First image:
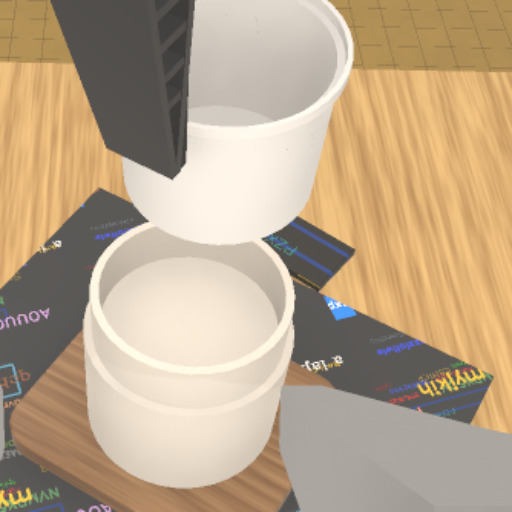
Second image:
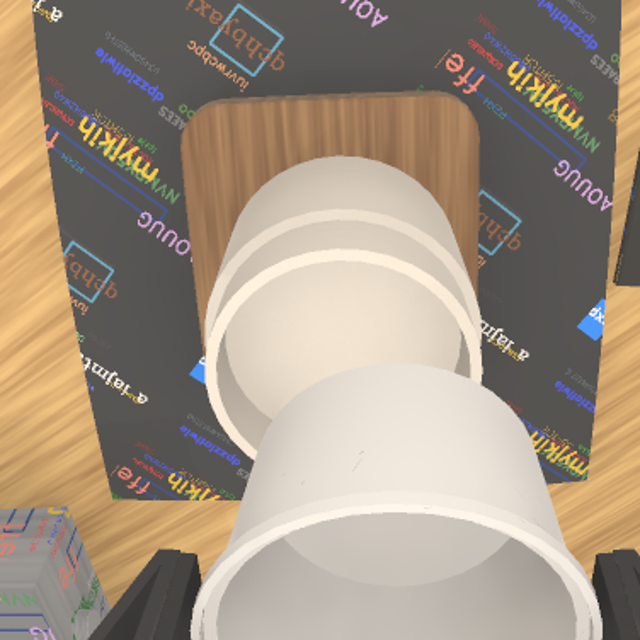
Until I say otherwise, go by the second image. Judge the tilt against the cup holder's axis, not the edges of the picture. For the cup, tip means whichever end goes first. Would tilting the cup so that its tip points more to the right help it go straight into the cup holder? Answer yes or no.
no
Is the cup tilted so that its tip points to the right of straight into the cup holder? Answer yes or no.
yes
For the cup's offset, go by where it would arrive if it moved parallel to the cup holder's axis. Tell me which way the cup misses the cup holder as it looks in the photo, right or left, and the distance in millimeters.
Right, 7.1 millimeters
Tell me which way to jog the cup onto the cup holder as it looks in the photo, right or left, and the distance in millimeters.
Left, 7.1 millimeters
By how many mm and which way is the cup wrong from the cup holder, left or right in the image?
7.1 mm right
